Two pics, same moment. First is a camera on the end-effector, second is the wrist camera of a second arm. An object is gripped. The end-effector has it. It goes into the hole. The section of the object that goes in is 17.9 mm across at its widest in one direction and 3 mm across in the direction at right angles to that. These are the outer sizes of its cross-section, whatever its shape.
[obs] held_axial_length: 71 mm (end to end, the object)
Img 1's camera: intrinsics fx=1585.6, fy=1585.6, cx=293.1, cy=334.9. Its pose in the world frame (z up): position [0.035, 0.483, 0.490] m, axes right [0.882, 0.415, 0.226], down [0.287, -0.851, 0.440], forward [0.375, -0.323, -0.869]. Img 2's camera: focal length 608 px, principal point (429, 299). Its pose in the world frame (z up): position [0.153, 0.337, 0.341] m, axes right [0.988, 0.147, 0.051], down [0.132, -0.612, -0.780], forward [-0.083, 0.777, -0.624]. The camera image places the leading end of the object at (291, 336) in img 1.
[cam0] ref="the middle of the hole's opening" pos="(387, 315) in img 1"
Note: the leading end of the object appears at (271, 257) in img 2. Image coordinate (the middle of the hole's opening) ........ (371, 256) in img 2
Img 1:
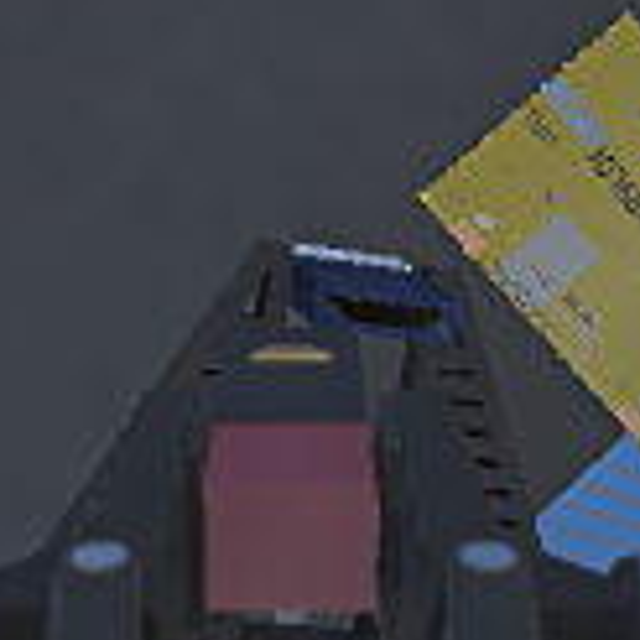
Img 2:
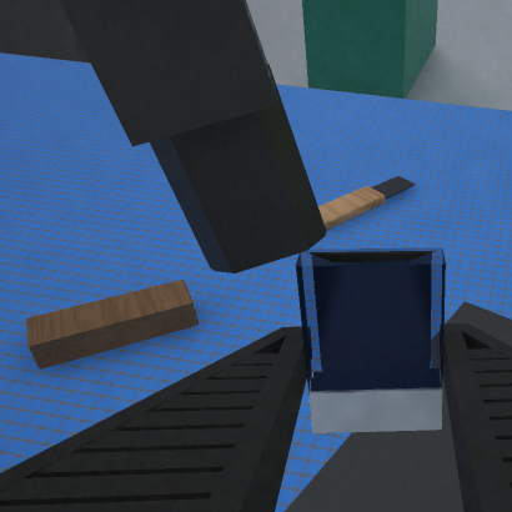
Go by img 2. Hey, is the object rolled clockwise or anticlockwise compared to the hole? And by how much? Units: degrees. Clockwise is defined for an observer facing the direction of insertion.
Anticlockwise, 11 deg

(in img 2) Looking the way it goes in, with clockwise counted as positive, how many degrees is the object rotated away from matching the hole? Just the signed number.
-11

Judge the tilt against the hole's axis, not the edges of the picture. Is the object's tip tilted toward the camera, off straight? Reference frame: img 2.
No.

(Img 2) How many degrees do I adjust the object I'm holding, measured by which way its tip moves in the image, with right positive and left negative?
-13°

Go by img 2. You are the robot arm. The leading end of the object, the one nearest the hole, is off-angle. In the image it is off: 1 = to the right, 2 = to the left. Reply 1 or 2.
1

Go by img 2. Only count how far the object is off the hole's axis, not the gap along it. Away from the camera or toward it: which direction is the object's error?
Toward the camera.

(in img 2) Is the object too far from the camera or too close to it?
Too close to the camera, by 2.7 mm.
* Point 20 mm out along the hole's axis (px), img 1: (430, 350)
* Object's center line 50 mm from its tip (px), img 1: (290, 471)
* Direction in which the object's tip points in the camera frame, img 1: [0.00, -0.31, 0.95]
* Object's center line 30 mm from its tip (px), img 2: (184, 47)
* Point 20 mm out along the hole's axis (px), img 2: (366, 127)
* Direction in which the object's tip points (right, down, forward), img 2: [0.21, 0.81, 0.55]
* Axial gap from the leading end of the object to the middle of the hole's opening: 2.1 mm
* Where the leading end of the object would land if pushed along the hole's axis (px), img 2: (272, 270)
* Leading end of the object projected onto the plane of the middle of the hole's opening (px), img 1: (287, 332)
